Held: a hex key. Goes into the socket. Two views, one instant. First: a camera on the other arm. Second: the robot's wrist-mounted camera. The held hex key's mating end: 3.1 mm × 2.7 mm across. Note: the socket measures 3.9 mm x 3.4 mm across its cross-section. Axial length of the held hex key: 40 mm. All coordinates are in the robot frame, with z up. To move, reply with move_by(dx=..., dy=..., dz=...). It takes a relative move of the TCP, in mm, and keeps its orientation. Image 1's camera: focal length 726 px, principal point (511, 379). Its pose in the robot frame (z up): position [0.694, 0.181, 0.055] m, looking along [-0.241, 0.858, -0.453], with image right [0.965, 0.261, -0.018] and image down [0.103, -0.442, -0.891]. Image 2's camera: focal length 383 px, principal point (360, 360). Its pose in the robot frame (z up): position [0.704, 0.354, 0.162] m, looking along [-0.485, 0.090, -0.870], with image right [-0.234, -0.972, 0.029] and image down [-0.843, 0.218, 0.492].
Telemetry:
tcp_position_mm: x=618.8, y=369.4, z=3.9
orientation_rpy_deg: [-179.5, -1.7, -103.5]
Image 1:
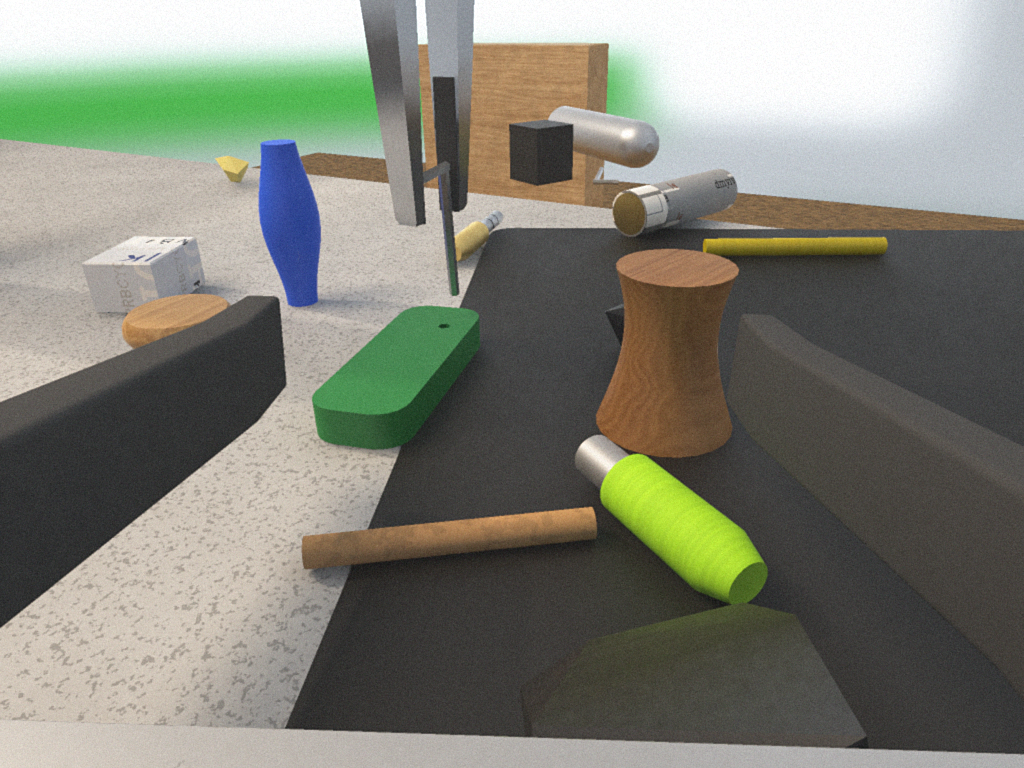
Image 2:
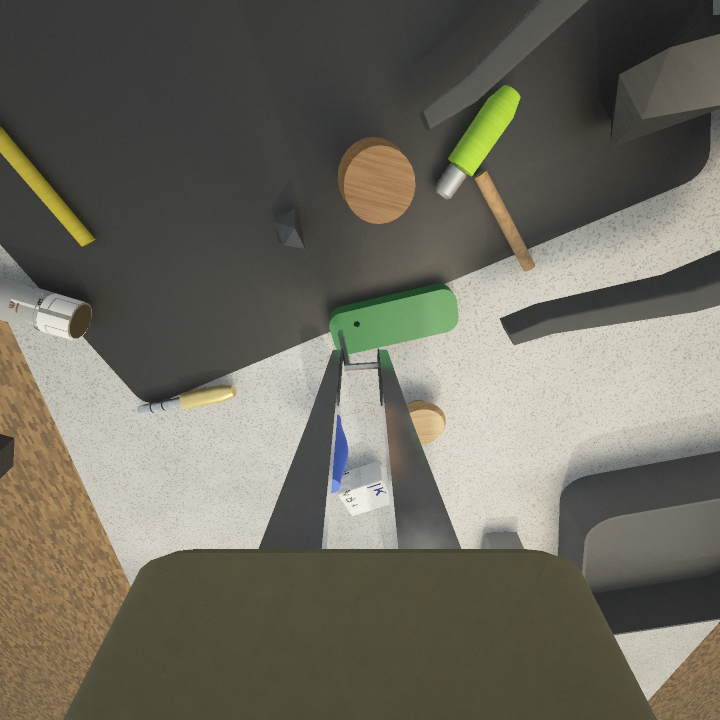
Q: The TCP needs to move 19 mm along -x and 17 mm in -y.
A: move_by(dx=-19.0, dy=-17.0, dz=0.0)
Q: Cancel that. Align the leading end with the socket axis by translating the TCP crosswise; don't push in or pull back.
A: move_by(dx=-0.6, dy=-9.0, dz=0.0)
